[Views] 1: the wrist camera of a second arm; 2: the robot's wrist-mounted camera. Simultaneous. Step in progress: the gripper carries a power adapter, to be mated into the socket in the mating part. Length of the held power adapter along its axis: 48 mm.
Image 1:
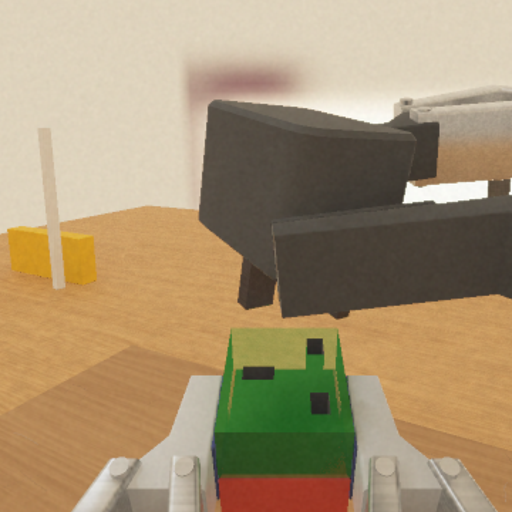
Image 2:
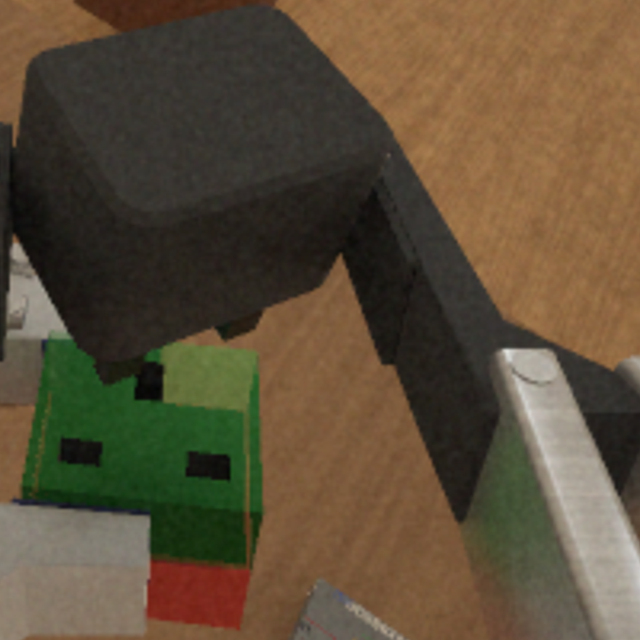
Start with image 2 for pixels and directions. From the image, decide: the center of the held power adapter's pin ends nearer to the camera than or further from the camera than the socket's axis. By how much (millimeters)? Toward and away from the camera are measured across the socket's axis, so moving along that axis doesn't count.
further, 1.3 mm
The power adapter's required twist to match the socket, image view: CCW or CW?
CW
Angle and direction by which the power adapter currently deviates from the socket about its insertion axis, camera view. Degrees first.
34° counterclockwise
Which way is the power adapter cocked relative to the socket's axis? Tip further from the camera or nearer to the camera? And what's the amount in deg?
further, 8°
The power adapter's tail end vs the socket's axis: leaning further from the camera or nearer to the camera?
nearer
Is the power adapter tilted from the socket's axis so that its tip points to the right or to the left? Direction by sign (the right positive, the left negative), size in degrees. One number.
-8
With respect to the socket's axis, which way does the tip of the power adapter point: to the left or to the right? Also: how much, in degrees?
left, 8°
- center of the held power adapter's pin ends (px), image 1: (279, 299)
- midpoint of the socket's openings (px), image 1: (284, 372)
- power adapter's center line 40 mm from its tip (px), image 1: (302, 147)
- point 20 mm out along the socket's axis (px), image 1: (284, 316)
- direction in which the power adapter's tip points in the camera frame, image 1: [-0.14, 0.95, 0.29]
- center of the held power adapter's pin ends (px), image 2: (147, 302)
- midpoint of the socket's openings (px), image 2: (147, 413)
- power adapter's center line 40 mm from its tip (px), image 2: (200, 135)
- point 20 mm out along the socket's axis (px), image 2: (154, 336)
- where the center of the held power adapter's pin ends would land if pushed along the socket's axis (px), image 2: (138, 407)
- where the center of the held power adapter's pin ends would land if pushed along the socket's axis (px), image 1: (280, 377)
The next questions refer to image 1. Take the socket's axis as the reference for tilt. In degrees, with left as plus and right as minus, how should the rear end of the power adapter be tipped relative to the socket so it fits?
+8°
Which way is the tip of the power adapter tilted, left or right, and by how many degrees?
Left, 8 degrees
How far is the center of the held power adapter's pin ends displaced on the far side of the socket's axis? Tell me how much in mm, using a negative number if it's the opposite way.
-1.6
